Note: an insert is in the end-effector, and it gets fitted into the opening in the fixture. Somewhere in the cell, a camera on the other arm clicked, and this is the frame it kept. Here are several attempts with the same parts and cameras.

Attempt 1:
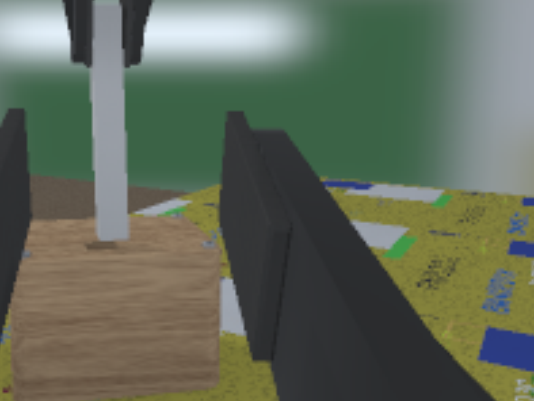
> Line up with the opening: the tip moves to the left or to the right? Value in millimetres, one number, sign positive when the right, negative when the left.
-4

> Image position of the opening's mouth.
[101, 245]

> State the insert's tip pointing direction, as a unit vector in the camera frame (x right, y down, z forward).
[0.03, 0.99, 0.14]

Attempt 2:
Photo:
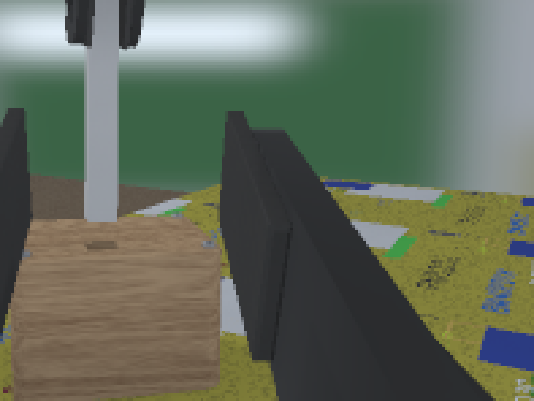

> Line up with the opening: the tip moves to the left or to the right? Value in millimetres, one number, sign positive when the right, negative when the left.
0

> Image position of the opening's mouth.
[101, 245]

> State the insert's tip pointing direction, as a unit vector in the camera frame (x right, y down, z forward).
[-0.01, 1.00, 0.06]

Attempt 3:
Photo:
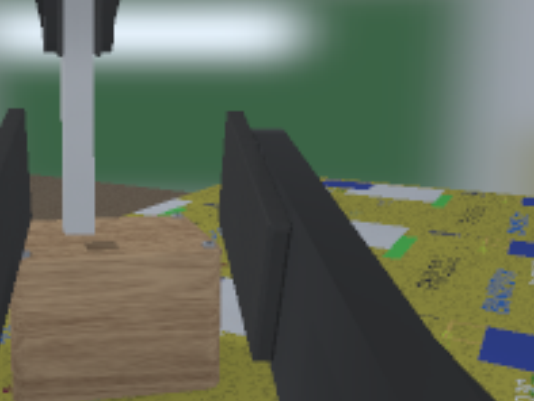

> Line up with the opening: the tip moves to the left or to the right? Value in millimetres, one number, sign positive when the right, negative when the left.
+9

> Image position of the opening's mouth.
[101, 245]

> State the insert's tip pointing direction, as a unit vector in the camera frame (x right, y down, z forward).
[-0.01, 0.99, 0.14]

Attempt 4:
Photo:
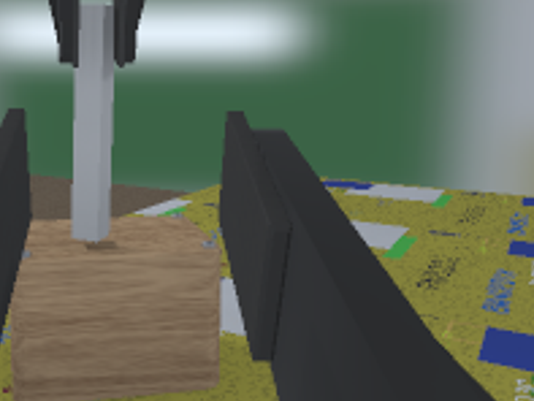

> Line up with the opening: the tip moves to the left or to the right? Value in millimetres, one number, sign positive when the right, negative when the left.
+4

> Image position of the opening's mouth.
[101, 245]

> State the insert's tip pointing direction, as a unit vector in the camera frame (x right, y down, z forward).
[-0.04, 0.98, 0.17]

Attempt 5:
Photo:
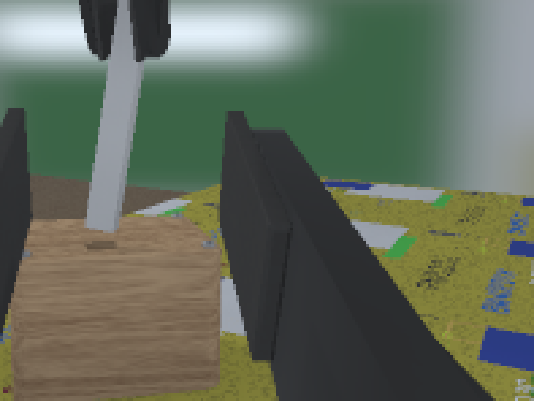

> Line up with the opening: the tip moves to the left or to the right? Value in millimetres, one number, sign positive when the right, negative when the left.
0

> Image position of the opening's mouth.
[101, 245]

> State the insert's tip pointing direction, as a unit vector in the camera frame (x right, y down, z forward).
[-0.15, 0.98, 0.11]
